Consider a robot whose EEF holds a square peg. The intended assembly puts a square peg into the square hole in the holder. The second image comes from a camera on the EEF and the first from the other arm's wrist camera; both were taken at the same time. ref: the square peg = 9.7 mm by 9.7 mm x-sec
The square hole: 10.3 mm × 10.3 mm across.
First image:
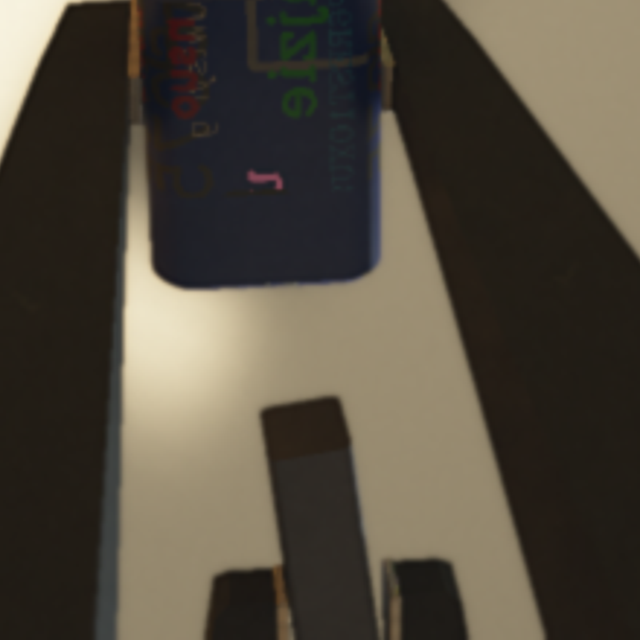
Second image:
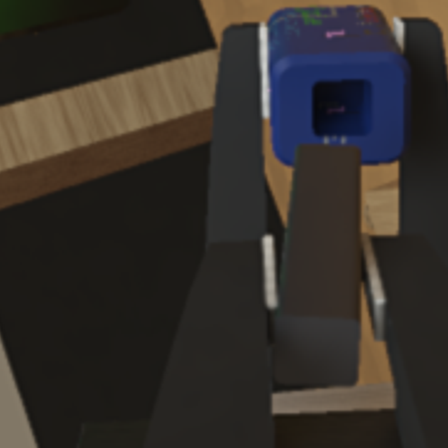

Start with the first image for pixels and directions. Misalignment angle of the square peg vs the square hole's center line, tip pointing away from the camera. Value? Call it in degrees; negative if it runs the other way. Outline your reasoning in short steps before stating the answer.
Tip at (304, 426)
20 mm back along its center line: (327, 585)
If it were straight, that would be at (307, 572)
The difference has a component of 15.3 px closer to the camera
At about 7.45 px/mm, that's 15.3 / 7.45 = 2.1 mm
Its back end leans asin(2.1 / 20) = 6° that way, so its tip points farther from the camera
Answer: 6
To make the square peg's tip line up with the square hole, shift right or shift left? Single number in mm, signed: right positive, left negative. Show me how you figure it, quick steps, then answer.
Tip at (304, 426), square hole at (259, 230)
Gap along the axis ≈ 24.8 mm
Pushed straight in, it lands at (300, 232)
Its miss has a component of 41.3 px right
Scale that way ≈ 9.21 px/mm
Offset = 41.3 / 9.21 = 4.5 mm
Answer: -4.5
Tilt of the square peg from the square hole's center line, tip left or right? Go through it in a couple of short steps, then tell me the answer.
Tip at (304, 426)
20 mm back along its center line: (327, 585)
If it were straight, that would be at (307, 572)
The difference has a component of 20.1 px right
At about 8.65 px/mm, that's 20.1 / 8.65 = 2.3 mm
Its back end leans asin(2.3 / 20) = 7° that way, so its tip points left
Answer: left
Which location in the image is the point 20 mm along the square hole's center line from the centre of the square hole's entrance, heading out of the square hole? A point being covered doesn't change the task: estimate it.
(263, 387)
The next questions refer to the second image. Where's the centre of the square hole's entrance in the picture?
(342, 108)
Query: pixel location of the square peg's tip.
(327, 173)
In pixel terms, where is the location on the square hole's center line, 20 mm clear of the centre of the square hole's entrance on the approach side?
(354, 154)
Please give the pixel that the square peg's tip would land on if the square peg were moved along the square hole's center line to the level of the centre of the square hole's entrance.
(316, 113)
